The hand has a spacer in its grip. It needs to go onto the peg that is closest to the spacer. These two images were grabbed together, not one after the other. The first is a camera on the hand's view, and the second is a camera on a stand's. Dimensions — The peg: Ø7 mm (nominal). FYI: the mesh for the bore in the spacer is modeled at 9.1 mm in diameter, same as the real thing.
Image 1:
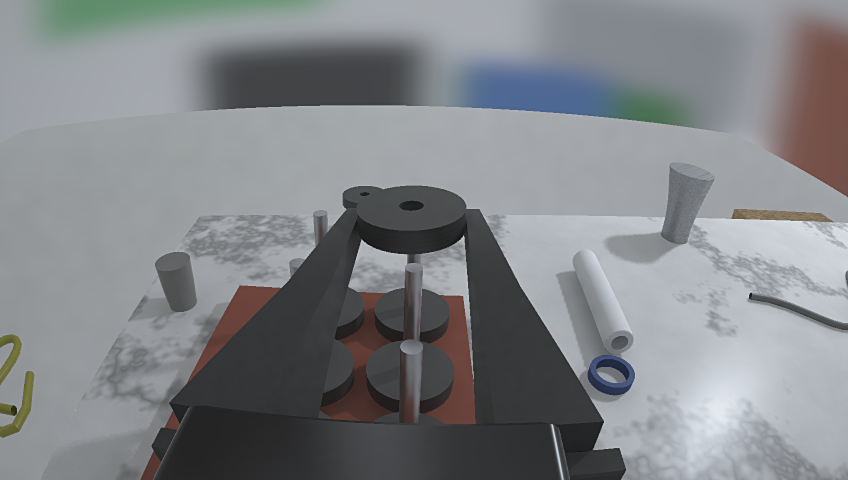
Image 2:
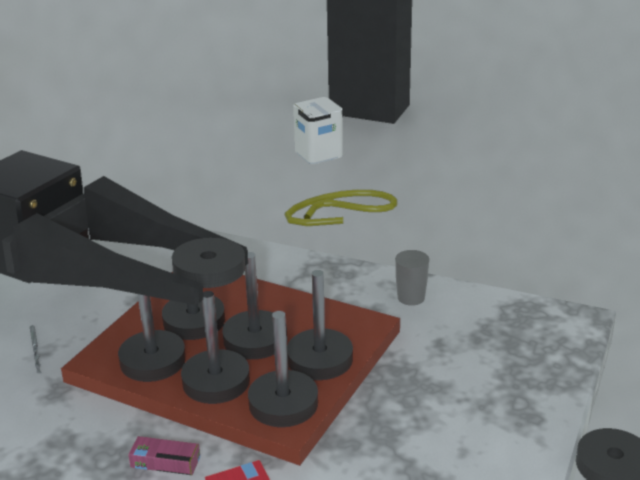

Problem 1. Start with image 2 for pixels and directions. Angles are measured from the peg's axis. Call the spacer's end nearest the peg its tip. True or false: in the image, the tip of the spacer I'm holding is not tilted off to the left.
False

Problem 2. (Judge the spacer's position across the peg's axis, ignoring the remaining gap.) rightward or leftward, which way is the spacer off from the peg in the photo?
rightward

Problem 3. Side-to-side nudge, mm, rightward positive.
-2 mm

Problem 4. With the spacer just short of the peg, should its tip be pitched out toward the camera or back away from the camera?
Back away from the camera

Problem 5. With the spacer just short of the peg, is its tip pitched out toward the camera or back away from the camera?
Out toward the camera
